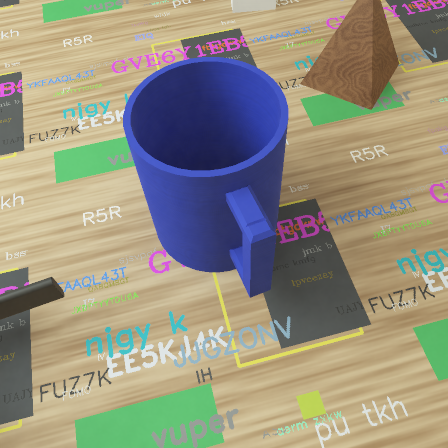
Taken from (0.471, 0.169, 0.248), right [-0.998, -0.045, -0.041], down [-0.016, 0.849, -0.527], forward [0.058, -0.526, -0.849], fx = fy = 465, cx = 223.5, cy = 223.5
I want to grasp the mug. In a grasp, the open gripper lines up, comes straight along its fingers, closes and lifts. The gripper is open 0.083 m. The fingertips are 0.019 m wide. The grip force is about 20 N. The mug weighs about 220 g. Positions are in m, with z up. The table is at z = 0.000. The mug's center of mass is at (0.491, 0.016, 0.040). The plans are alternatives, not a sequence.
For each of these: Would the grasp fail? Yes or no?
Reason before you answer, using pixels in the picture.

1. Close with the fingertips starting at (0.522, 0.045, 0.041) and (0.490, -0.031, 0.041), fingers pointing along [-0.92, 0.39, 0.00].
Open fingertips: (153, 229) and (221, 122)
Their height above the table: 0.041 m
Way in: clear.
The fingers overlap it by 0.025 m from their tips.
Width at the pads: 0.070 m
Once gripped, the pads press on it about 20° from head-on.
Weight: about 220 g
Center of mass: (216, 187)
The pads can hold that.
Answer: No

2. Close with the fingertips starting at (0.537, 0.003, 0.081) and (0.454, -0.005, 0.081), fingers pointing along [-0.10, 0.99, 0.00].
Open fingertips: (121, 116) and (286, 104)
Their height above the table: 0.081 m
Way in: clear.
The fingers overlap it by 0.027 m from their tips.
Width at the pads: 0.071 m
Once gripped, the pads press on it about 20° from head-on.
Weight: about 220 g
Center of mass: (216, 187)
The pads can hold that.
Answer: No
